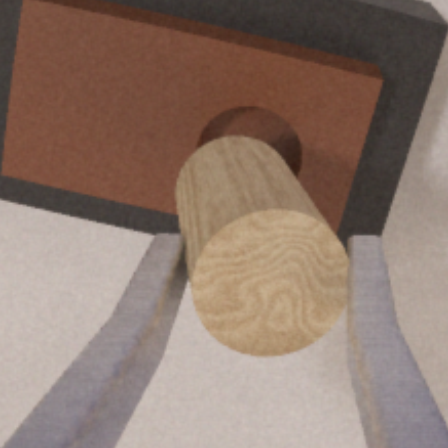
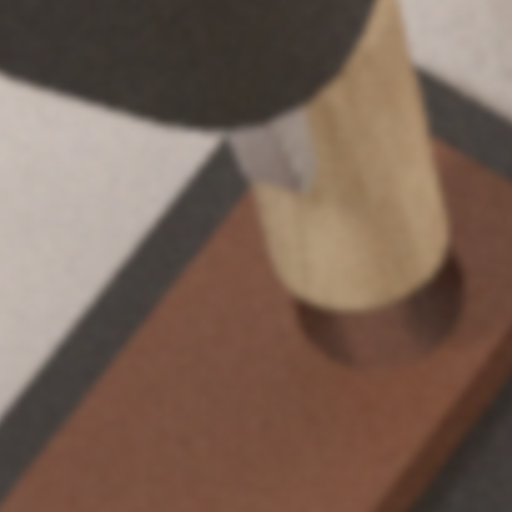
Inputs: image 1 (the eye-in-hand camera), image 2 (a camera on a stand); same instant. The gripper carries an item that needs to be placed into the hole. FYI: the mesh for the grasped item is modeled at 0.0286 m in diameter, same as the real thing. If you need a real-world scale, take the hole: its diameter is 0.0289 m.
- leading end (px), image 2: (359, 239)
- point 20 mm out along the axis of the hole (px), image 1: (244, 187)
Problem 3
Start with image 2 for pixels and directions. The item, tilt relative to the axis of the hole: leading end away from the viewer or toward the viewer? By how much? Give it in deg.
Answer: 13° toward
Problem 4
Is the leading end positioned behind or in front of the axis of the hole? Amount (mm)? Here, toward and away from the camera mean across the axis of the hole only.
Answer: 1.9 mm in front
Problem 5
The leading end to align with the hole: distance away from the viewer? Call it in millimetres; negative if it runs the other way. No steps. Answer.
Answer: 1.9
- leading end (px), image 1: (234, 193)
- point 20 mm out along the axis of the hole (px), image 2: (366, 238)
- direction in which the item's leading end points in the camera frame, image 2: [0.00, 0.58, 0.82]
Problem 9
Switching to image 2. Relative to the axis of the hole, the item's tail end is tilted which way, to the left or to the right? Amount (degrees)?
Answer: 0°
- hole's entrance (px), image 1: (248, 156)
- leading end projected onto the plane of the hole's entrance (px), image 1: (240, 156)
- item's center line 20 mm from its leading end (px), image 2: (340, 159)
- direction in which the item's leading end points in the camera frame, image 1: [-0.28, -0.29, 0.91]
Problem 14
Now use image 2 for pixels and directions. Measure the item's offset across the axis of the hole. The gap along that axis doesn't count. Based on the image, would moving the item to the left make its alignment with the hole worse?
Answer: Yes
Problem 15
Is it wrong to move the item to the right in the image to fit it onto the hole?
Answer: No
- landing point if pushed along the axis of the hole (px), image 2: (374, 304)
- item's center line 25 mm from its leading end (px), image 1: (248, 228)
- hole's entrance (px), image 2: (379, 292)
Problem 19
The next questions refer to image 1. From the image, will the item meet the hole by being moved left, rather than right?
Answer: No
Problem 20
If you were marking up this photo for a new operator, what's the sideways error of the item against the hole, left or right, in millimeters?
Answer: Left, 2.2 mm
